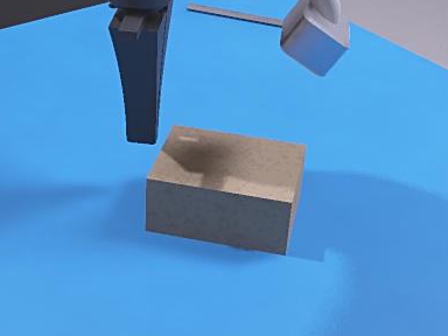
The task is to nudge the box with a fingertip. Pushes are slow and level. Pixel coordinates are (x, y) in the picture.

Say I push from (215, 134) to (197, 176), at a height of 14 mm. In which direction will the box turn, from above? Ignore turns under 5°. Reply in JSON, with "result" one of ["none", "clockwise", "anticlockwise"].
{"result": "anticlockwise"}
